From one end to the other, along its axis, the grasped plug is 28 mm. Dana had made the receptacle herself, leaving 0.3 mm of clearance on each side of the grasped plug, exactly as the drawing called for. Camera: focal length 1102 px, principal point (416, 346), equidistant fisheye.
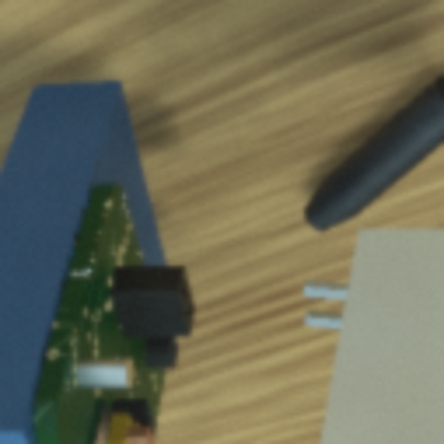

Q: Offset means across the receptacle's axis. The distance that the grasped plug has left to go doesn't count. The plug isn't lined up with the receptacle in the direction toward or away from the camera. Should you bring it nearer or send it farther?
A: Farther

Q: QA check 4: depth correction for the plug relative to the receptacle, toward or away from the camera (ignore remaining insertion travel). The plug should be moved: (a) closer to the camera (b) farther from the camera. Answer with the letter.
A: b

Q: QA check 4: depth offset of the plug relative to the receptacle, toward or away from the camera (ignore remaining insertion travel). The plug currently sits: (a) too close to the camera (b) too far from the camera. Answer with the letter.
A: a
